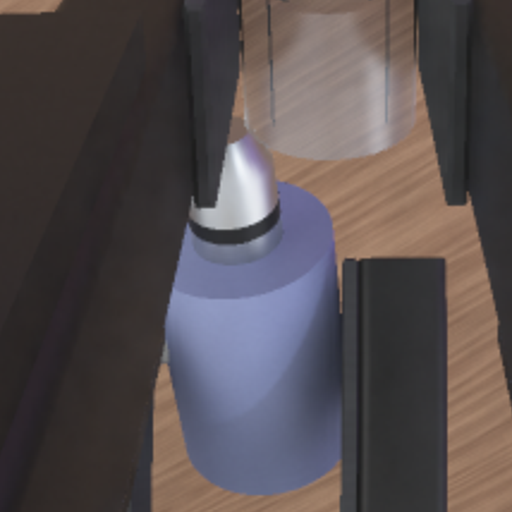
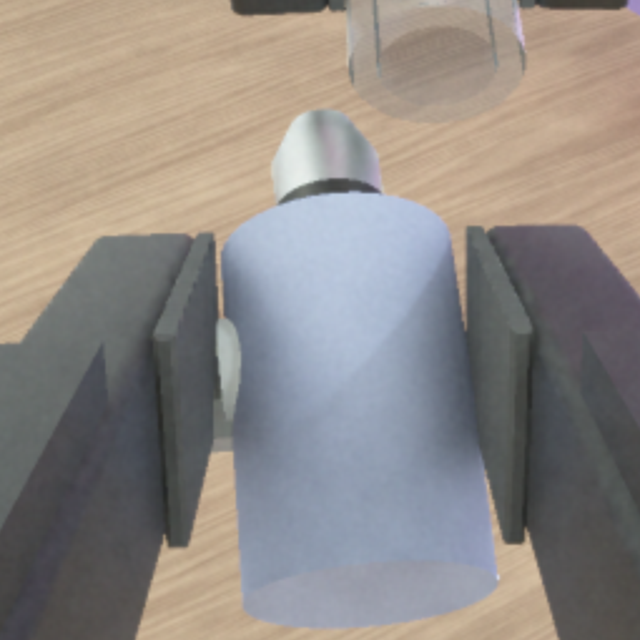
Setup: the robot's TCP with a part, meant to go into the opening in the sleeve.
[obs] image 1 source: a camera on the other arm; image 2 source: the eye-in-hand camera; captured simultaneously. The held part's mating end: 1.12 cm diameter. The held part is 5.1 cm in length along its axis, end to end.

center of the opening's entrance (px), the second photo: (437, 67)
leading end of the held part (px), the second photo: (320, 126)
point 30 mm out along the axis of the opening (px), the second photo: (459, 311)
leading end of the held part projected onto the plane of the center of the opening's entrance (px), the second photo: (319, 97)
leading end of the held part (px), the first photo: (220, 130)
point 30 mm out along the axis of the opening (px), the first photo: (331, 330)
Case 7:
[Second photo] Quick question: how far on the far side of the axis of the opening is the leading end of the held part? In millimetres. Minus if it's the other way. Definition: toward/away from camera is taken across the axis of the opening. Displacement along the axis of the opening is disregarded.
4
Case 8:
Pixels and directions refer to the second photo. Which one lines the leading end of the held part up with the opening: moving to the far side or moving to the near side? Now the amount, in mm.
near side, 4 mm
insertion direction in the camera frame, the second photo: [0.05, -0.90, 0.43]
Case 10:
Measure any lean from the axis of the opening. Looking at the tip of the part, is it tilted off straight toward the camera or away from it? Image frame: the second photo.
Toward
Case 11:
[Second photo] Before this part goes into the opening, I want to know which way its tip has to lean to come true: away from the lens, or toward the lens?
Away from the lens
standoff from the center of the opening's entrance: 4 mm
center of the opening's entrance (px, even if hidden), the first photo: (329, 115)
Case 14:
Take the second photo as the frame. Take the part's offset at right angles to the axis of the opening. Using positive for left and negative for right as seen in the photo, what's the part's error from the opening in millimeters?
+13 mm
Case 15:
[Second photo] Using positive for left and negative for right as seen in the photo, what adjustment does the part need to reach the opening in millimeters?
-13 mm
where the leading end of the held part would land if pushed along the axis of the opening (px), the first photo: (218, 98)
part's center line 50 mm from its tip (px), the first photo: (267, 426)
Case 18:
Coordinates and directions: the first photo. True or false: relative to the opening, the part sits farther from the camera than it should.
True
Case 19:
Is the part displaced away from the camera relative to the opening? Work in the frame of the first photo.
Yes
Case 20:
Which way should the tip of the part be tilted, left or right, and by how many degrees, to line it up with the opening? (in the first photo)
Right, 5 degrees
